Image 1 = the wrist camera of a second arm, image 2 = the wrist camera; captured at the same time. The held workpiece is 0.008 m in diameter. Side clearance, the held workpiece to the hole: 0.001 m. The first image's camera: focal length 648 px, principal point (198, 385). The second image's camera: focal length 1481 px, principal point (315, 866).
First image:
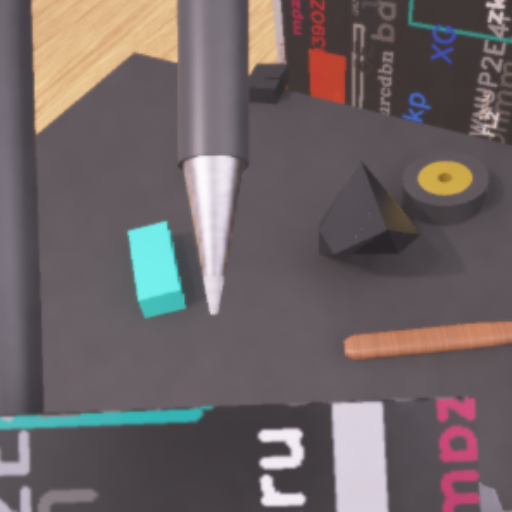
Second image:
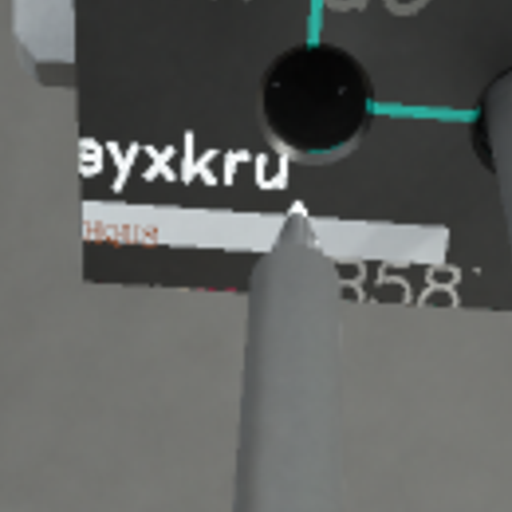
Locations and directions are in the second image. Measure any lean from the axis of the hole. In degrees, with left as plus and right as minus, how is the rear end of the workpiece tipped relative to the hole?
+2°
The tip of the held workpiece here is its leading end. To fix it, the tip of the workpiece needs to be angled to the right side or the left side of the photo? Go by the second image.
It needs to be angled to the left side.
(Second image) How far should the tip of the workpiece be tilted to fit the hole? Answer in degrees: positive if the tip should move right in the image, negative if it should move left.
-2°
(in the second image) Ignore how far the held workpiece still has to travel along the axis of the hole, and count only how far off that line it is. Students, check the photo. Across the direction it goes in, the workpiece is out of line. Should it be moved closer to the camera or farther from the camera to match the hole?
Closer
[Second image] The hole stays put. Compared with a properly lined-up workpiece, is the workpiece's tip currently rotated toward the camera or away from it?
The tip is rotated 4° away from the camera.
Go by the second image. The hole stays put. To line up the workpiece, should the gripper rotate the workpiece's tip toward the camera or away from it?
Rotate the tip 4° toward the camera.
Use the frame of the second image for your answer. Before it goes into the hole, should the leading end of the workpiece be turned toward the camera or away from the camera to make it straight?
toward
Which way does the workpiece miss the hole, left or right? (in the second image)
left
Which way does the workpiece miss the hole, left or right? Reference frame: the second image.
left
